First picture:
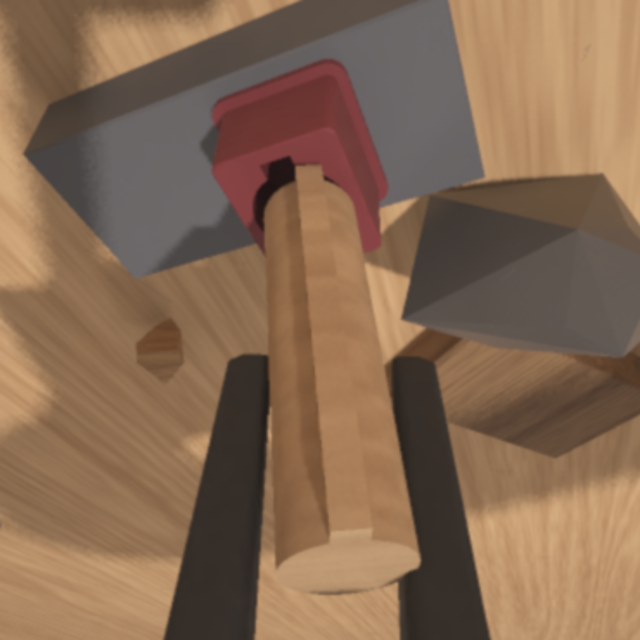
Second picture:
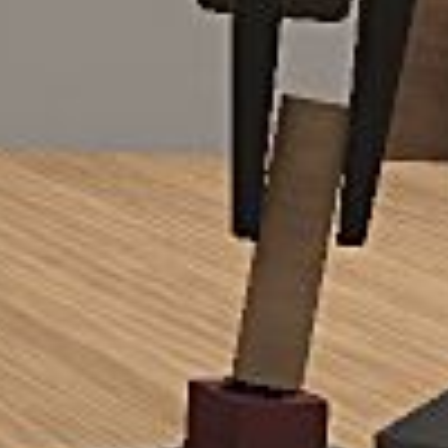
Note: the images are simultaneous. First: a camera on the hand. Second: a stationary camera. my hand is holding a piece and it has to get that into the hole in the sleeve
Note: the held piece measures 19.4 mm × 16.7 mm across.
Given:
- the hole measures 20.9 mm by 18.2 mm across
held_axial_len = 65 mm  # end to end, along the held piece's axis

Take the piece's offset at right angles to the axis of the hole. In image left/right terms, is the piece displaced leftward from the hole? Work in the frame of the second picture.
No

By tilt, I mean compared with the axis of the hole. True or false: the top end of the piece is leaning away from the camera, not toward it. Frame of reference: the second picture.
True

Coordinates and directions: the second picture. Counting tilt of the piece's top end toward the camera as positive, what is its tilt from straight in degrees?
-4°

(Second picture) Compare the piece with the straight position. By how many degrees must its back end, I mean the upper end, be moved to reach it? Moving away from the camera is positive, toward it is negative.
-4°

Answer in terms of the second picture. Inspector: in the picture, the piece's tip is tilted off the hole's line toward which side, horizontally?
Left

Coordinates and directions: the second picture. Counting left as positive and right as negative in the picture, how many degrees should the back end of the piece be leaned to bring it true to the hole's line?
5°

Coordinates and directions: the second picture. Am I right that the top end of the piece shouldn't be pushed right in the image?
Yes
